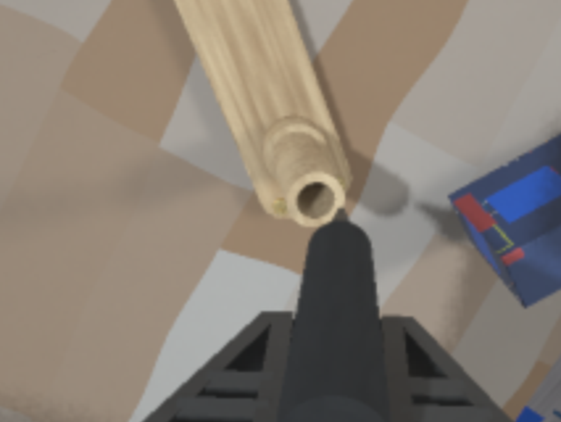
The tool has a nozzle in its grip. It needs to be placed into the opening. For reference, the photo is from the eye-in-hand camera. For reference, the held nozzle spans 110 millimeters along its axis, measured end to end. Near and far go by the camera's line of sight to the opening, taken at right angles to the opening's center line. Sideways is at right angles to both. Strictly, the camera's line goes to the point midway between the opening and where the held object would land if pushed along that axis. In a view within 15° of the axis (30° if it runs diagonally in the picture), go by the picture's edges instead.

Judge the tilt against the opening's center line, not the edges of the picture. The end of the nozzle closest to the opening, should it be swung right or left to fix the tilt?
It should be swung left.
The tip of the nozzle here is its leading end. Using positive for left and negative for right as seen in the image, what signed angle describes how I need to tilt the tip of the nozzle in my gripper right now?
6°
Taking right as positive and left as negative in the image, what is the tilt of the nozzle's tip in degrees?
6°
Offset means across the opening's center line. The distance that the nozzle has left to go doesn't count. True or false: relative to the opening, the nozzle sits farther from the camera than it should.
True
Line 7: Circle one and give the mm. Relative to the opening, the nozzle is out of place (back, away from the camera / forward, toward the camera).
Back, away from the camera, 2 mm
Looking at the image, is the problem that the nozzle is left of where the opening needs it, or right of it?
It's right of it.
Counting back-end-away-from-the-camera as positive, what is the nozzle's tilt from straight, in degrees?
-13 degrees
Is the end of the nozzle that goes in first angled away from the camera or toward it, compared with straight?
away
